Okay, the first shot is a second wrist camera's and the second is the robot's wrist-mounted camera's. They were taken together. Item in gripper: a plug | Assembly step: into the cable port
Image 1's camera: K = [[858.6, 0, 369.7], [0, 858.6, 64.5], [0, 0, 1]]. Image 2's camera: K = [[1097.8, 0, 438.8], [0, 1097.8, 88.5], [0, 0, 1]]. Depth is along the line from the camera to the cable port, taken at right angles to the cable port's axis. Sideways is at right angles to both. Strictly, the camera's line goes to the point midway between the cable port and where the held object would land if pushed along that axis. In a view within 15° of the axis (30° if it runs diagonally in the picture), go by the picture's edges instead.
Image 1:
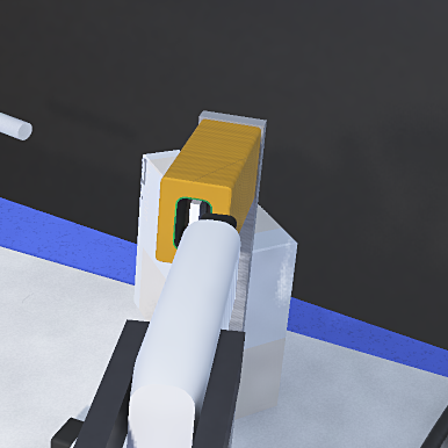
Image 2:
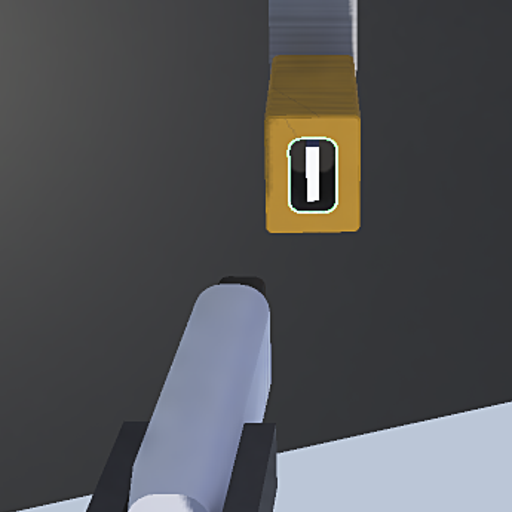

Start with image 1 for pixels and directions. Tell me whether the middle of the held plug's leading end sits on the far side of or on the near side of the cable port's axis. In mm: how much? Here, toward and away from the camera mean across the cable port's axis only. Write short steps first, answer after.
Image 1: leading end at [216, 241], cable port at [192, 225]
Image 2: leading end at [243, 312], cable port at [312, 175]
Let g be the gap along the axis, d the offset away from image 1's camera, and s the offset to the right in image 1
s ≈ 5.8 mm
In image 1 it looks 0.6 mm out along the axis: 0.53 g + 0.85 d - 0.02 s = 0.6
In image 2 it looks 19.9 mm out along the axis: 0.39 g - 0.88 d - 0.29 s = 19.9
Solving: g = 23.8 mm, d = -14.0 mm
Answer: Near side, 14.0 mm

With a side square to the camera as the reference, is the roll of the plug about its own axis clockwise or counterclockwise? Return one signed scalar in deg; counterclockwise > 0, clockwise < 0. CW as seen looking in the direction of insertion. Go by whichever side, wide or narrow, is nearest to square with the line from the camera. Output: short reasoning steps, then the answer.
Across its leading end, its midline runs from [198, 239] to [234, 243]
Square to the camera, that would run from [199, 237] to [234, 246]
So it's rolled about 10° counterclockwise
Answer: +10
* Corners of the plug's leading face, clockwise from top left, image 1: [201, 211], [237, 215], [231, 271], [196, 267]
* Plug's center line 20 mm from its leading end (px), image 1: [198, 303]
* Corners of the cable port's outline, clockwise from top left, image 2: [289, 139], [335, 139], [335, 210], [290, 211]
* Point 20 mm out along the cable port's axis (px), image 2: [312, 228]
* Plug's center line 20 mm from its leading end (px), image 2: [219, 391]
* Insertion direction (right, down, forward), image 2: [-0.10, -0.31, 0.94]
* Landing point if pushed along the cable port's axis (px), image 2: [252, 240]
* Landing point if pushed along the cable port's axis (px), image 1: [243, 185]
